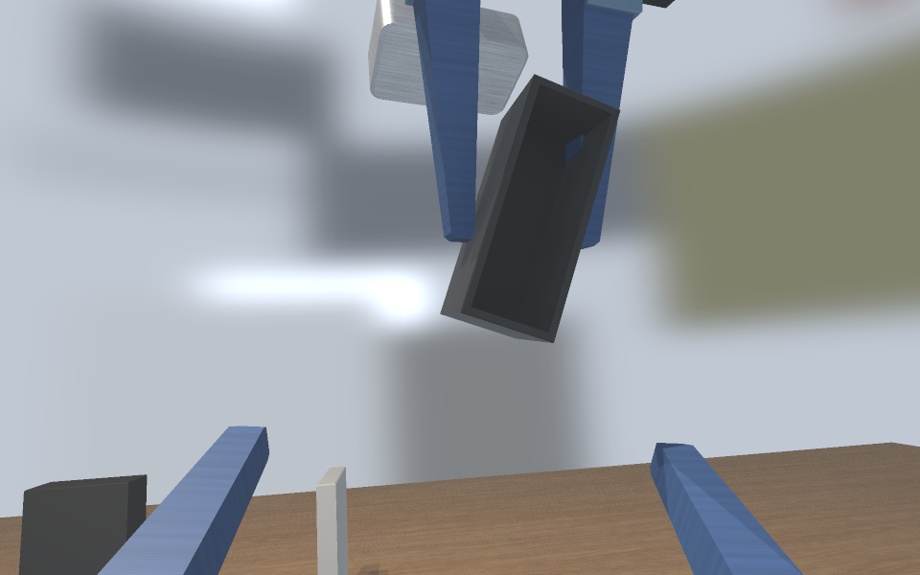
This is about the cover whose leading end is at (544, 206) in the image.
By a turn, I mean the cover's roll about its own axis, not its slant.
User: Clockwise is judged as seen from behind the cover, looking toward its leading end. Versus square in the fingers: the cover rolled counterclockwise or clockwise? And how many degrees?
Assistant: Counterclockwise, 17 degrees

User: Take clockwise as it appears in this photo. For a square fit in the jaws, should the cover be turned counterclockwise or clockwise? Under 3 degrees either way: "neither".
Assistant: Counterclockwise

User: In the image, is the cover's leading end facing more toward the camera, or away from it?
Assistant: Toward
